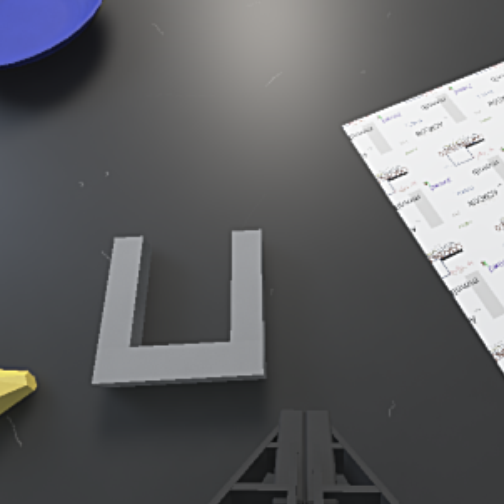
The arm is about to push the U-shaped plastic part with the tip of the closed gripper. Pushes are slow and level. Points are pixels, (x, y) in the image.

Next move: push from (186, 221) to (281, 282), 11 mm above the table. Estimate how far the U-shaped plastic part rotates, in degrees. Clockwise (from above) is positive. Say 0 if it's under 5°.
35
